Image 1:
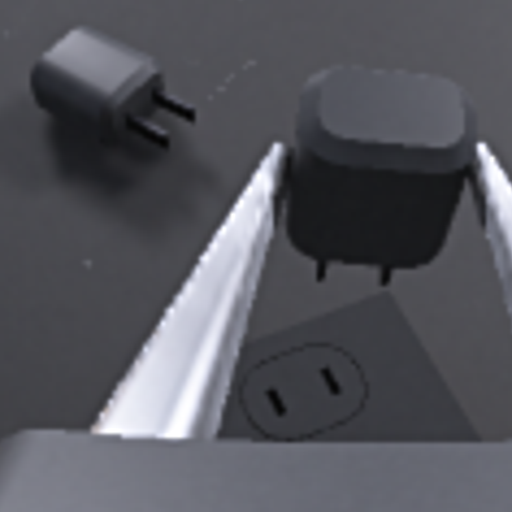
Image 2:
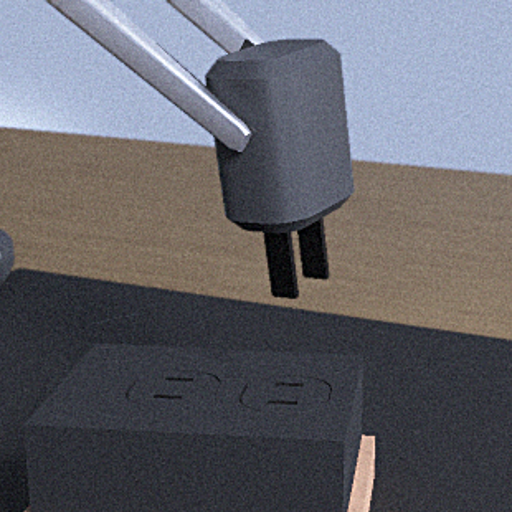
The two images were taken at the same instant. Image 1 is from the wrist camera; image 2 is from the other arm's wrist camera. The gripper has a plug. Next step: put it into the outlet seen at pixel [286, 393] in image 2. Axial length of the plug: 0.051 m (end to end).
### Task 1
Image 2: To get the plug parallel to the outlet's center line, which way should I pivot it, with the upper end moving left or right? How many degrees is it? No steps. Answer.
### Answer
7° right

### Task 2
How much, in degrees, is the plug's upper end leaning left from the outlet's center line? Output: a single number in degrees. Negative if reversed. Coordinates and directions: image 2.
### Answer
7

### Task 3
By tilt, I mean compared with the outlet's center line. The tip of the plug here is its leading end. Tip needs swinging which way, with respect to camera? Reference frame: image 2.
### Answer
Toward the camera.

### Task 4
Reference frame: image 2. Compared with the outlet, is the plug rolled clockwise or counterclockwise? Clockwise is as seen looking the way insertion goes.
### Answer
Clockwise

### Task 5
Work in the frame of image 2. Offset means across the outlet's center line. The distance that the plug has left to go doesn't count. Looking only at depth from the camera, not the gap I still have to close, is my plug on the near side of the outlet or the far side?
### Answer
It's on the near side.

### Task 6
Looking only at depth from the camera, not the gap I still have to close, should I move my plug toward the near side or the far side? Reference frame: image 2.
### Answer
Toward the far side.

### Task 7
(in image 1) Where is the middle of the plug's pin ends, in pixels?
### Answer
(352, 271)

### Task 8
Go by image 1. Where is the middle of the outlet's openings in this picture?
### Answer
(303, 391)

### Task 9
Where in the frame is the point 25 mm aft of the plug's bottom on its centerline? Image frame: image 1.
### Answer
(369, 199)

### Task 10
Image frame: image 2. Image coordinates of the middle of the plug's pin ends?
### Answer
(301, 287)

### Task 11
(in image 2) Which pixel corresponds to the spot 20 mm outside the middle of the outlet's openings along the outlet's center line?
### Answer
(286, 313)

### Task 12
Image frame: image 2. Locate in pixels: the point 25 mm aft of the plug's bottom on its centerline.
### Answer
(287, 176)

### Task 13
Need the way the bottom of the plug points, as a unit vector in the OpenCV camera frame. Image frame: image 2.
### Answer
[0.10, 0.89, 0.45]

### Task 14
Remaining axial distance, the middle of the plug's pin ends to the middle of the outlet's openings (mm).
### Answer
30.3 mm

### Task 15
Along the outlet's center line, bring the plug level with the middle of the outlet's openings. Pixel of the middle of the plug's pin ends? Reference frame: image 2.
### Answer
(300, 414)

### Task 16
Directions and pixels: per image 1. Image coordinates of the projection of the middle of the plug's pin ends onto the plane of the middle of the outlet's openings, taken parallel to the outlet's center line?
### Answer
(351, 350)
